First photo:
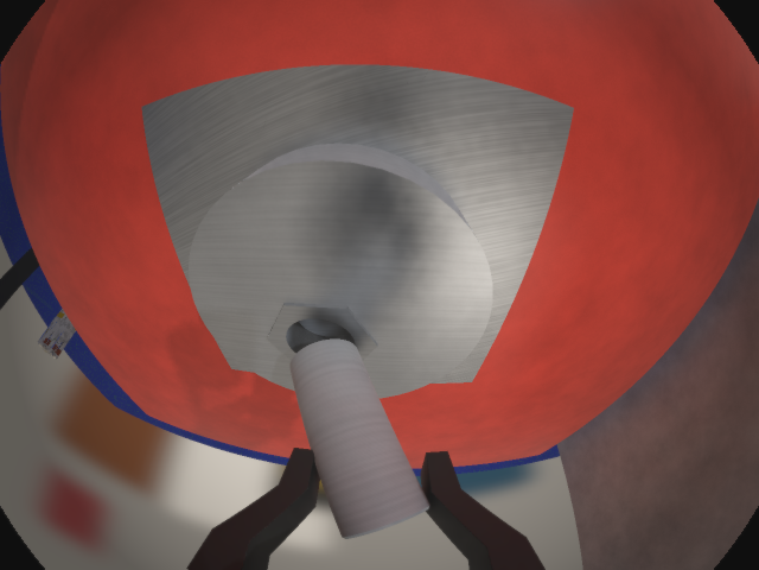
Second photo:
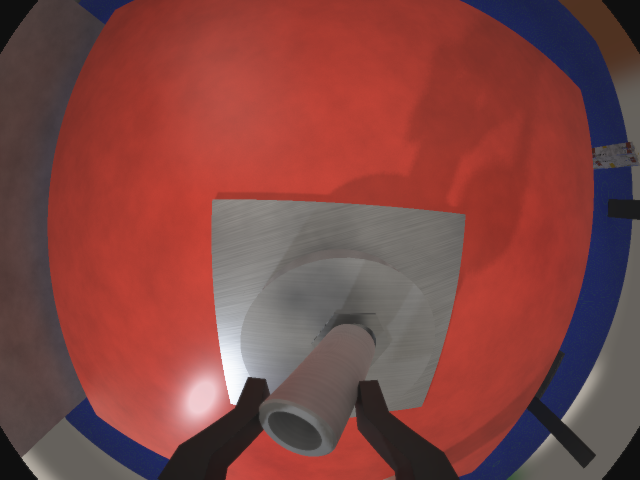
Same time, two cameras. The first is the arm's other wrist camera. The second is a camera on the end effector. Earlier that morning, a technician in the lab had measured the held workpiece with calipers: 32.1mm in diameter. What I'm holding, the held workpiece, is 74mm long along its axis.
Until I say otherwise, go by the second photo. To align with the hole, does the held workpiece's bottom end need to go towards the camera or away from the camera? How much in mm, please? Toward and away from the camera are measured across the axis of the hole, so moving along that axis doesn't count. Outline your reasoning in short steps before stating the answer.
The second photo: tip at [349, 347], hole at [351, 345]
The first photo: tip at [324, 362], hole at [320, 343]
Let g be the gap along the axis, d the offset away from the second photo's camera, and s the offset to the right in the second photo
s ≈ -1.8 mm
In the second photo it looks 1.0 mm out along the axis: 0.55 g + 0.83 d + 0.01 s = 1.0
In the first photo it looks 8.0 mm out along the axis: 0.79 g - 0.53 d + 0.3 s = 8.0
Solving: g = 8.1 mm, d = -4.1 mm
Answer: Away, 4.1 mm

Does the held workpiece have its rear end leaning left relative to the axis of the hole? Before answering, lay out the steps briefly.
Tip at [349, 347]
50 mm back along its center line: [318, 396]
If it were straight, that would be at [362, 405]
The difference has a component of 40.5 px left
At about 2.3 px/mm, that's 40.5 / 2.3 = 17.6 mm
Its rear end leans asin(17.6 / 50) = 21° that way, so its tip points right
Answer: Yes

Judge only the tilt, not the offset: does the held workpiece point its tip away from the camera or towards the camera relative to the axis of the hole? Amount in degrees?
Away, 9 degrees

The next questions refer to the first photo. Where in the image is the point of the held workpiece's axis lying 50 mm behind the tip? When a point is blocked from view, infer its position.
[362, 467]

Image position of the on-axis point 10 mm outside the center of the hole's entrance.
[316, 360]

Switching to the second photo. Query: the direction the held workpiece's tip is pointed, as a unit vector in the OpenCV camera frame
[0.37, -0.04, 0.93]

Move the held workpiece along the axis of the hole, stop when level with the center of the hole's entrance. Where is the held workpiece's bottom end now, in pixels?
[348, 340]

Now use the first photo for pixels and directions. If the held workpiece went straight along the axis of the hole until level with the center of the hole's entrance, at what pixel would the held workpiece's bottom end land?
[327, 348]

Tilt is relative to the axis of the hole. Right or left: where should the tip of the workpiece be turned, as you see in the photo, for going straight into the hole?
right

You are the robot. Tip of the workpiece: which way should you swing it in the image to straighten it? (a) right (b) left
a

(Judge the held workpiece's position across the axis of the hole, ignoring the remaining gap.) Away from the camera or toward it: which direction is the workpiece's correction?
Toward the camera.

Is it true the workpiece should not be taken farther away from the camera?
Yes
